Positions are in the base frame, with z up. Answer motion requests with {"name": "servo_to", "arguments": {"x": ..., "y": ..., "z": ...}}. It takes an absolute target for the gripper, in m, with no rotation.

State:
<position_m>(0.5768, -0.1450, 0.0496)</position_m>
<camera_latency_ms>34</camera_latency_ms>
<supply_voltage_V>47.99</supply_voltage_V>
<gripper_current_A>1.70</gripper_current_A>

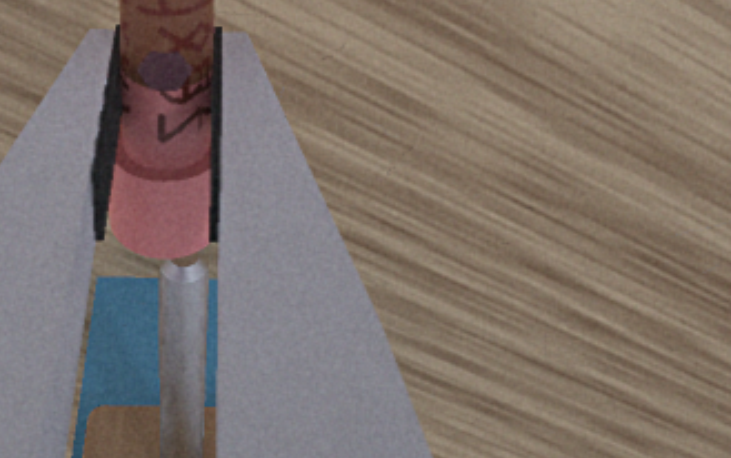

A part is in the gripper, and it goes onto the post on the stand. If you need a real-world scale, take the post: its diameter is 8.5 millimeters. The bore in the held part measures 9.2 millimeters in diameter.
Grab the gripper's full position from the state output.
(0.5768, -0.1450, 0.0496)
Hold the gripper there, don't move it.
{"name": "servo_to", "arguments": {"x": 0.5768, "y": -0.1450, "z": 0.0496}}
